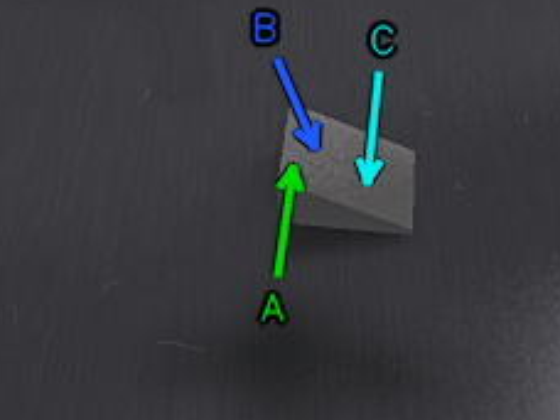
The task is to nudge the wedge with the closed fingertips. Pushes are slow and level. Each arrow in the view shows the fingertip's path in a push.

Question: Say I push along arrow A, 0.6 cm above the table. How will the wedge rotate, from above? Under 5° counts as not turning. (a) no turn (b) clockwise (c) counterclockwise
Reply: b
